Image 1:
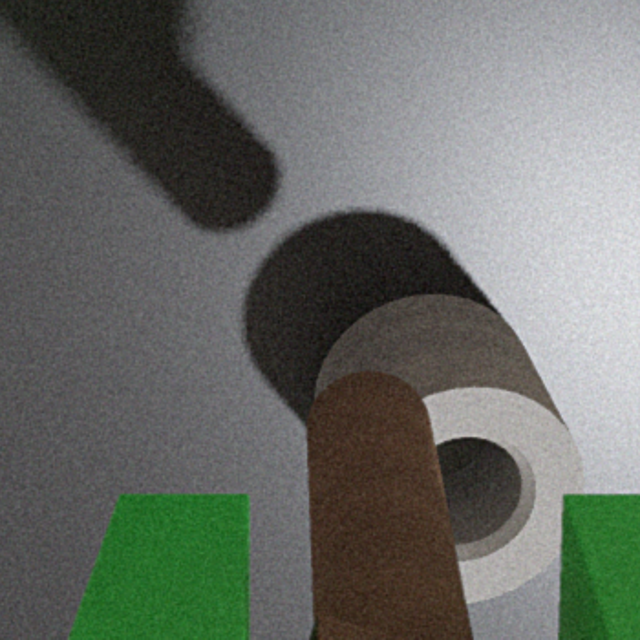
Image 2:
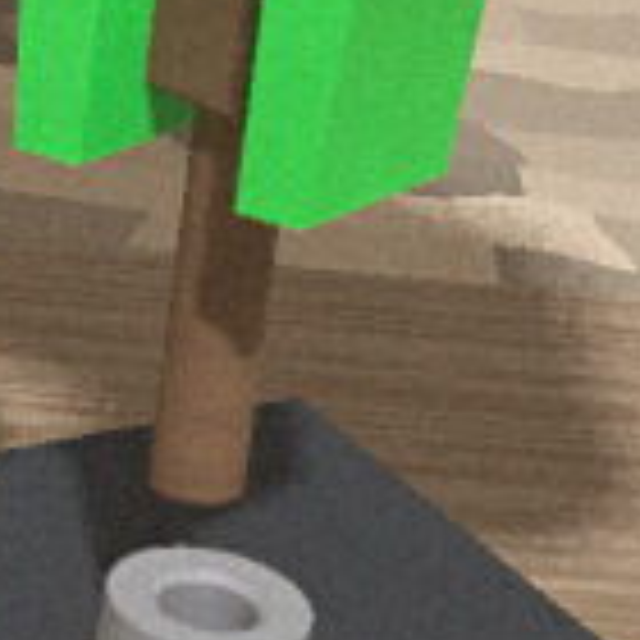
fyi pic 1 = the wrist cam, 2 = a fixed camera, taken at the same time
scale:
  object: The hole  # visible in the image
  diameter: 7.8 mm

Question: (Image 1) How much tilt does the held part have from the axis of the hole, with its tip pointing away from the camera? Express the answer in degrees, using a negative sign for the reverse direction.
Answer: 8
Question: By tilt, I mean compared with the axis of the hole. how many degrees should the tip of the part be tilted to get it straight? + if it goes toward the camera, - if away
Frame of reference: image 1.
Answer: +8°
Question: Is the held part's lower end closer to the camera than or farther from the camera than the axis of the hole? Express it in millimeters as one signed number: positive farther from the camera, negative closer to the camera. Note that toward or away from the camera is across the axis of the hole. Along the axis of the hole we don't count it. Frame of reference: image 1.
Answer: -9.6
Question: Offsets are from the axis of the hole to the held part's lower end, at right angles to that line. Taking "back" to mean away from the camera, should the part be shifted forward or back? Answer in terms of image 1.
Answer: back
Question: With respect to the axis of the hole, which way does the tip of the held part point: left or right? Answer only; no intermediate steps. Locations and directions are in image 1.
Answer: right
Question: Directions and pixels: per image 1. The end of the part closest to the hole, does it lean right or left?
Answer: It leans right.
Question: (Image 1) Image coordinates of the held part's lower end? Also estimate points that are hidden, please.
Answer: (368, 426)
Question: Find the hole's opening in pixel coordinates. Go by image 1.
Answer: (464, 497)
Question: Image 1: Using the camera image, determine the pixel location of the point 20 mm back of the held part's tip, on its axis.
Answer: (390, 617)
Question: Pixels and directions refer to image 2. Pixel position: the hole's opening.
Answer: (209, 600)
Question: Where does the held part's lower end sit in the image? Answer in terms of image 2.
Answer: (194, 489)
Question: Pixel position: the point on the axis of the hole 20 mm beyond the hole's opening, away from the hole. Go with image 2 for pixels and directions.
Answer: (258, 365)
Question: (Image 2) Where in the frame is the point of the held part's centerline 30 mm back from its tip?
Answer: (244, 111)
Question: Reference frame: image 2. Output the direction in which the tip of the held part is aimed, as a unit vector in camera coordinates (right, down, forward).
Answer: [-0.10, 0.94, 0.33]
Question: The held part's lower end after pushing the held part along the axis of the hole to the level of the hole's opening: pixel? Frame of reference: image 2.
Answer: (186, 530)
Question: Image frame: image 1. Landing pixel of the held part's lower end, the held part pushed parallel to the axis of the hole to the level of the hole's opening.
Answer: (358, 394)
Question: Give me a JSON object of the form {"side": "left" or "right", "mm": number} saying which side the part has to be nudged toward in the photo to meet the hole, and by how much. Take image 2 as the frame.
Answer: {"side": "right", "mm": 2.7}
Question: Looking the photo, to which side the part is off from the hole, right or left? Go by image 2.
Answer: Left
